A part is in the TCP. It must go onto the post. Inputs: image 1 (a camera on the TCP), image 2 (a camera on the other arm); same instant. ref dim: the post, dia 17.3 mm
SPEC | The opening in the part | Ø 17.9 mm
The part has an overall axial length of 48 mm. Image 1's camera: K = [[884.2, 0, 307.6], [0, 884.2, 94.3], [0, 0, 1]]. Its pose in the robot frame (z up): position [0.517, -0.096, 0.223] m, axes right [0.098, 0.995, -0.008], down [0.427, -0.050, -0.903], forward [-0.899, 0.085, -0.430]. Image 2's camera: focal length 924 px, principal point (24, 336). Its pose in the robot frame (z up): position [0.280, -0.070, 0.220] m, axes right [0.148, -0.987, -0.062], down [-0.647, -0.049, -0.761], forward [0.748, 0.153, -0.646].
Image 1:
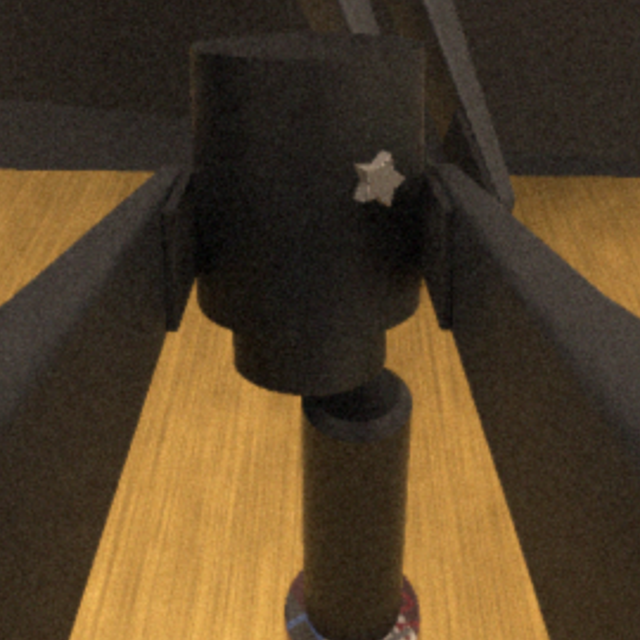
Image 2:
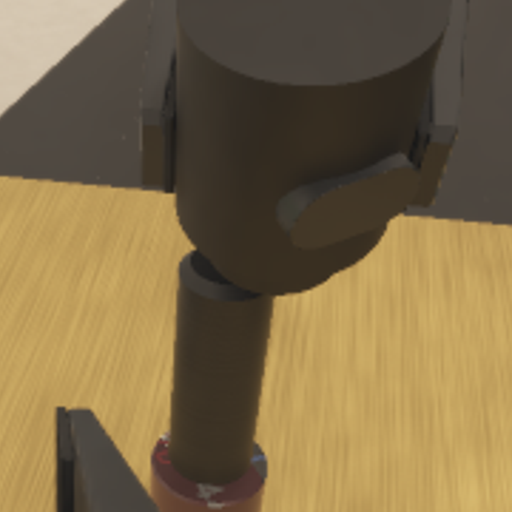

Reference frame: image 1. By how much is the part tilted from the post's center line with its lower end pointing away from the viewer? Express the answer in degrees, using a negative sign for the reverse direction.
-16
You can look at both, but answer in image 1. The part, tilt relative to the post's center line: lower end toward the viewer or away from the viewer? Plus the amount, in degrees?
Toward, 16°
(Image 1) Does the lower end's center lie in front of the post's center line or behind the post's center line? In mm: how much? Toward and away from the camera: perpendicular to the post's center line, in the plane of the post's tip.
Behind, 0.4 mm
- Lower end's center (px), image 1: (309, 358)
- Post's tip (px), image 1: (356, 389)
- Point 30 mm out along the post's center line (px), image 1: (360, 225)
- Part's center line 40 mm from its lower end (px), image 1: (307, 99)
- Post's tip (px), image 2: (228, 261)
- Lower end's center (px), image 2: (274, 241)
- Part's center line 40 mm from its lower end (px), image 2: (302, 48)
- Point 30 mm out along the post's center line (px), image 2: (244, 103)
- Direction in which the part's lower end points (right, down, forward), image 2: [0.13, 0.56, 0.82]
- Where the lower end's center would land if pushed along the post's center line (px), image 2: (271, 268)
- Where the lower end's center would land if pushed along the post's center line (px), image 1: (309, 386)
